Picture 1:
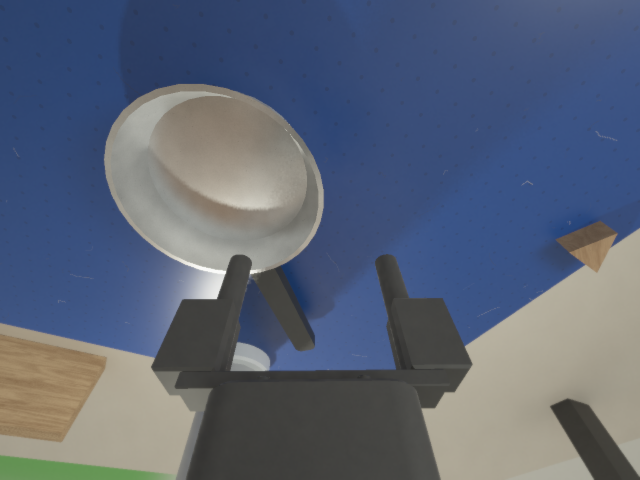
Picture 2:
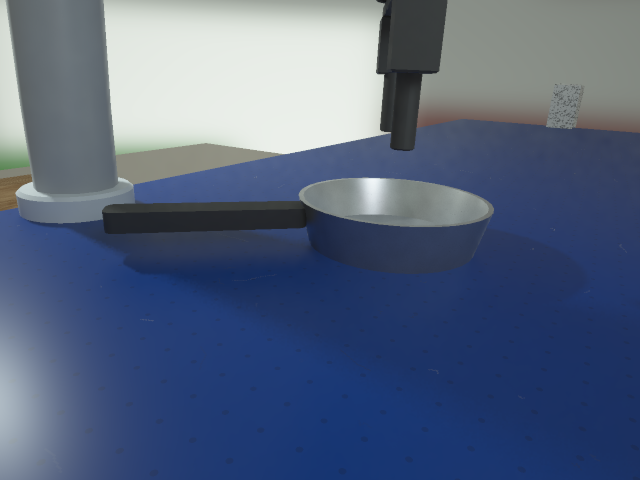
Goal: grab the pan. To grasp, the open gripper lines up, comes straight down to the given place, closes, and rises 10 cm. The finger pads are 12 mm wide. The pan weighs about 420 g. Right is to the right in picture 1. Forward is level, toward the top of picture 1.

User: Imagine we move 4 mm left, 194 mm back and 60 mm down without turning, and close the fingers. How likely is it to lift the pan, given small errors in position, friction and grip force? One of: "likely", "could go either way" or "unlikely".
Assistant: unlikely

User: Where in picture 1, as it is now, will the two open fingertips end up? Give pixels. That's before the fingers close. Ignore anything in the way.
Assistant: (281, 351) and (342, 351)

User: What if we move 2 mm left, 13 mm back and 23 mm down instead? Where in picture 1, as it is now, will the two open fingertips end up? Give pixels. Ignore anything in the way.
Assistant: (257, 252) and (363, 252)
